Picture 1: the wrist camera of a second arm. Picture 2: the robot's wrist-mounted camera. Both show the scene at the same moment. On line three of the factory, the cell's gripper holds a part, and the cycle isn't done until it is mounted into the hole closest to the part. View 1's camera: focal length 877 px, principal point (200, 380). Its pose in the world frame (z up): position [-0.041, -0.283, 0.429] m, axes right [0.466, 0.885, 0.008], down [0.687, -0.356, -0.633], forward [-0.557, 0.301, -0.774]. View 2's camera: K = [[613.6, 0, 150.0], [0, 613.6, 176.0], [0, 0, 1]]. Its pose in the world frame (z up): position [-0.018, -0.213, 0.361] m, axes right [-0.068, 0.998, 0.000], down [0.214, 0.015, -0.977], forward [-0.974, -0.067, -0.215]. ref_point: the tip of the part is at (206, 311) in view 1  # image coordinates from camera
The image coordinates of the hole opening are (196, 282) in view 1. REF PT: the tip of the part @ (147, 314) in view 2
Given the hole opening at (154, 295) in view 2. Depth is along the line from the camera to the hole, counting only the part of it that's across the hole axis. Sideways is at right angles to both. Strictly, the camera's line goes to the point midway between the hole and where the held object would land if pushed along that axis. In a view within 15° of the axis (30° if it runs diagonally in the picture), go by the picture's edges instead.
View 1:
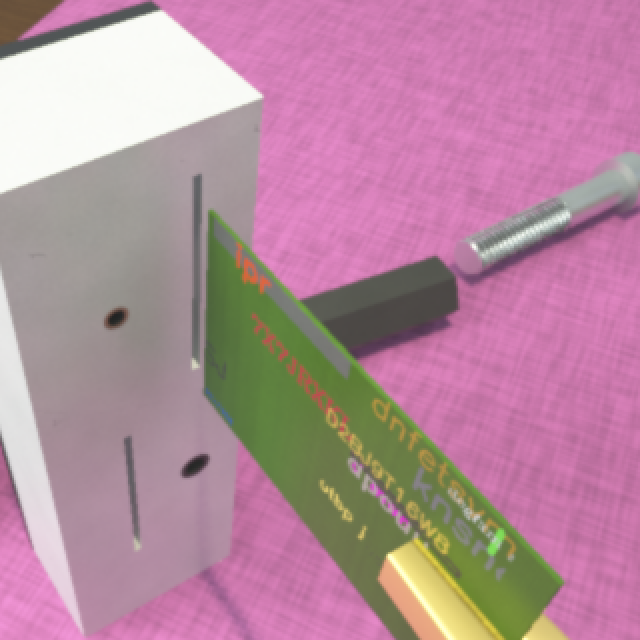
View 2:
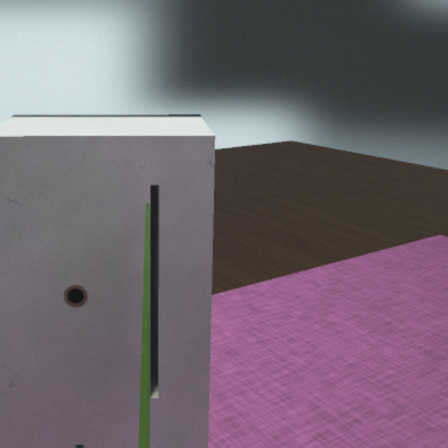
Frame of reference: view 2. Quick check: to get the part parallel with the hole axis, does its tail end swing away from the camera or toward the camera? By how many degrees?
toward, 0.4 degrees

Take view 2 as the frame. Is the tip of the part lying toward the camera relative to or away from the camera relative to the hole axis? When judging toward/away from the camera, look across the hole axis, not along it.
away

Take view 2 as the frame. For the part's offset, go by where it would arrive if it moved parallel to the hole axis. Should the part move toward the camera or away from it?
toward
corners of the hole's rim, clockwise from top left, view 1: (192, 178), (202, 174), (199, 365), (192, 369)
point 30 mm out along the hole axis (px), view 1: (281, 377)
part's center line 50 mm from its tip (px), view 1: (358, 490)
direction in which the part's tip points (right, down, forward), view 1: [-0.53, -0.67, 0.53]
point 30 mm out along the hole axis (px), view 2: (157, 358)
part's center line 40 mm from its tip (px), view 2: (146, 419)
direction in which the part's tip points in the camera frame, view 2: [0.00, -0.22, 0.97]
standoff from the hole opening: 6.6 mm
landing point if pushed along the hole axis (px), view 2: (147, 303)
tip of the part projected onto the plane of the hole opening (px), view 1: (189, 292)

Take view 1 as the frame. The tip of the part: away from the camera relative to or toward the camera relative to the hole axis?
away
